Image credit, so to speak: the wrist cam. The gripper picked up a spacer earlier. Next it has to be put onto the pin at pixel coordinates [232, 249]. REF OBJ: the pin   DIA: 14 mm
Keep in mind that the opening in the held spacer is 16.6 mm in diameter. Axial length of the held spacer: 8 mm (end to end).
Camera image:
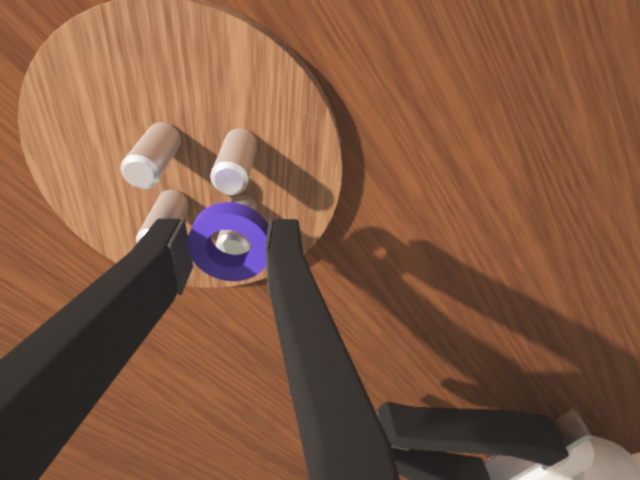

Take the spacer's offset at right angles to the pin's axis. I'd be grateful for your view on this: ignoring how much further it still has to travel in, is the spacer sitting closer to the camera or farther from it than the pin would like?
closer
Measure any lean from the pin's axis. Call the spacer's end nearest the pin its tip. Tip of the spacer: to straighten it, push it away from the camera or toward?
Toward
